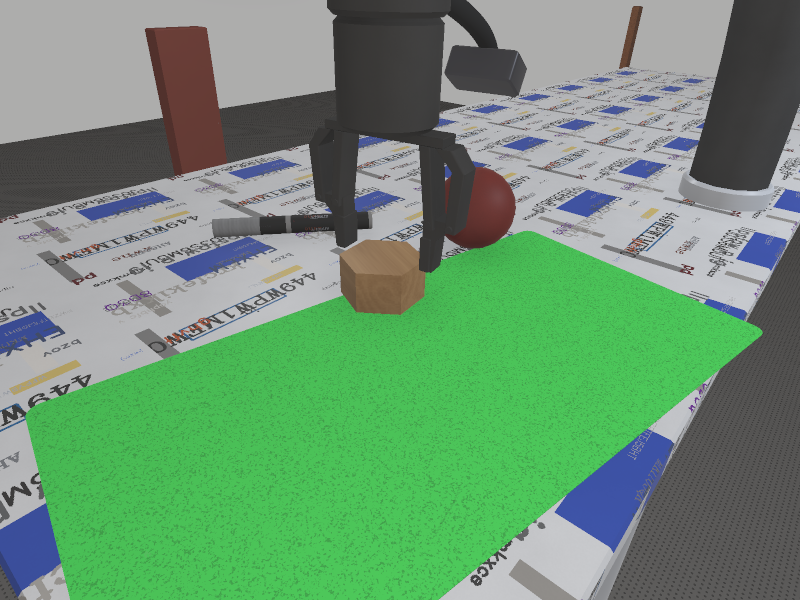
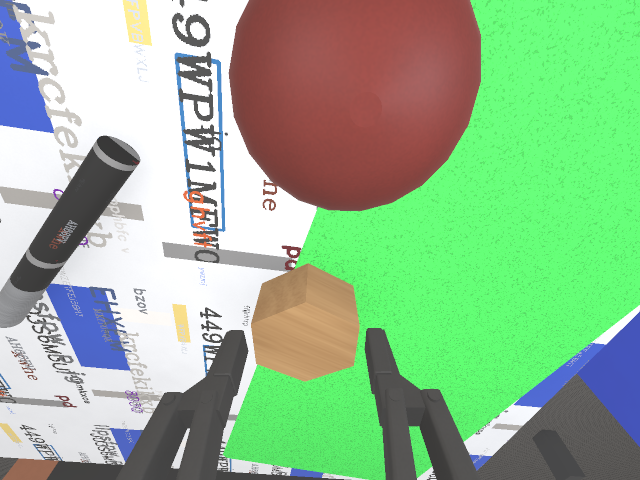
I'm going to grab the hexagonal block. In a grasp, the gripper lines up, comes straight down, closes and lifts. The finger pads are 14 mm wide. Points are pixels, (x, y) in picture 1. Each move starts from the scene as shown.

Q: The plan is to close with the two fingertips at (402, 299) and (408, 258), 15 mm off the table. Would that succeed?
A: Yes.

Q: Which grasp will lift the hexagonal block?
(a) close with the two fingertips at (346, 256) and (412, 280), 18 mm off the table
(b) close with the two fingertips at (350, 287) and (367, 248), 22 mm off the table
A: (b)

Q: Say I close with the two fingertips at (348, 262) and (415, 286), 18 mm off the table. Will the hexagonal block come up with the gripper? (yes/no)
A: yes

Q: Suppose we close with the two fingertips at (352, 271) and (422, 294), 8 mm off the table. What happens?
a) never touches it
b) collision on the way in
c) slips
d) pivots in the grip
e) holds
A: e

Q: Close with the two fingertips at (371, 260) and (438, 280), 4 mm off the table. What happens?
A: It slips out as the fingers close.

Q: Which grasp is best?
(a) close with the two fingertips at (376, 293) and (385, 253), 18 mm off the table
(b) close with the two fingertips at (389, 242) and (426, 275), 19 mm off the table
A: (a)
